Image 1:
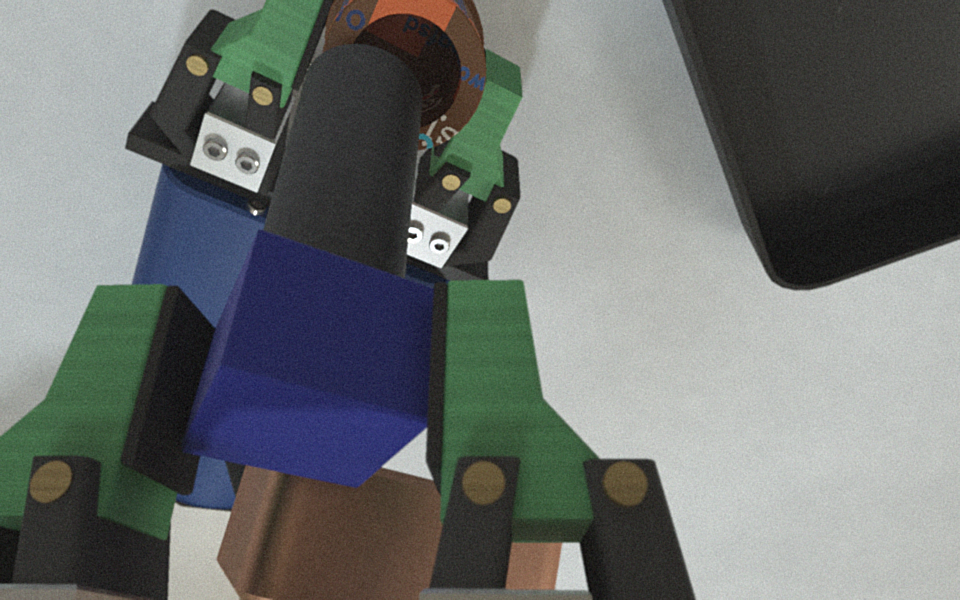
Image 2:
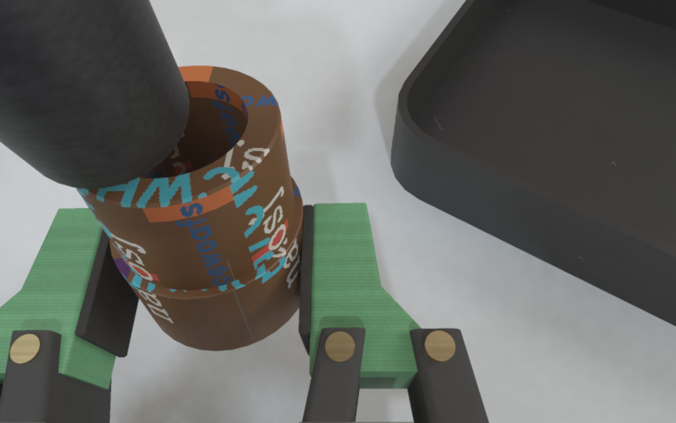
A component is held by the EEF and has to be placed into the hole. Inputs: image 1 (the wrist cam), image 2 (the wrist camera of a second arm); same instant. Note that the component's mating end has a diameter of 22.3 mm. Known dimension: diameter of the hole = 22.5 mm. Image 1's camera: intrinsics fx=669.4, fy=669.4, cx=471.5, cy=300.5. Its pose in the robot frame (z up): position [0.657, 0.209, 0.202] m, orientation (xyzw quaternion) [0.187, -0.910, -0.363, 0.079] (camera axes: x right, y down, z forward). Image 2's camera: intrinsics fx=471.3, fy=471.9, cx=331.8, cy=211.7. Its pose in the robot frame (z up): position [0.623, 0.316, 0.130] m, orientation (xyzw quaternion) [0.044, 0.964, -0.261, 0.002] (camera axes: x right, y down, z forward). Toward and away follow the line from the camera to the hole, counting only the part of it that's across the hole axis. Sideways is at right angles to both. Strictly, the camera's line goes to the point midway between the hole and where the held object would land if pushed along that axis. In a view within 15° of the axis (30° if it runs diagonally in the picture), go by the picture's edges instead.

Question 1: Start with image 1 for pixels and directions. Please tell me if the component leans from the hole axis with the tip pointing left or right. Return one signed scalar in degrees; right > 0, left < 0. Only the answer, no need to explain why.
2
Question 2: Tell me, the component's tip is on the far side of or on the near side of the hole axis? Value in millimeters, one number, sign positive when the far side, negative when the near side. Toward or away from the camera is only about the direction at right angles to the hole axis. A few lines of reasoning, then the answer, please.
Image 1: tip at [363, 96], hole at [404, 74]
Image 2: tip at [104, 111], hole at [173, 124]
Let g be the gap along the axis, d the offset away from image 1's camera, and s the offset to the right in image 1
s ≈ -7.3 mm
In image 1 it looks 4.5 mm out along the axis: 0.27 g + 0.96 d + 0.09 s = 4.5
In image 2 it looks 4.2 mm out along the axis: 0.81 g - 0.58 d - 0.08 s = 4.2
Solving: g = 6.9 mm, d = 3.4 mm
=> 3.4
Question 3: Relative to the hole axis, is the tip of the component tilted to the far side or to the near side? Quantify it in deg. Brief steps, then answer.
Tip at [363, 96]
50 mm back along its center line: [323, 312]
If it were straight, that would be at [341, 219]
The difference has a component of 106.3 px to the far side
At about 6.2 px/mm, that's 106.3 / 6.2 = 17.1 mm
Its rear end leans asin(17.1 / 50) = 20° that way, so its tip points to the near side
=> near side, 20°
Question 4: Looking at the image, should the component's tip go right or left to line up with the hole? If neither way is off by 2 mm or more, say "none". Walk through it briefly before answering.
Tip at [363, 96], hole at [404, 74]
Gap along the axis ≈ 7.0 mm
Pushed straight in, it lands at [365, 85]
Its miss has a component of 37.6 px left
Scale that way ≈ 5.14 px/mm
Offset = 37.6 / 5.14 = 7.3 mm
=> right
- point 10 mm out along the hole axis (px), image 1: [404, 89]
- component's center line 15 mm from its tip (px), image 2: [42, 31]
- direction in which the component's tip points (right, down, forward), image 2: [-0.03, 0.35, 0.94]
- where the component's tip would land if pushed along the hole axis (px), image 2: [124, 150]
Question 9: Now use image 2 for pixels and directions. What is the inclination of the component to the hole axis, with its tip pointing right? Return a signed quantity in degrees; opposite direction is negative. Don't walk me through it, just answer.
6
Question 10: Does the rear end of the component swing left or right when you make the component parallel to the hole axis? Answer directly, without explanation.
right
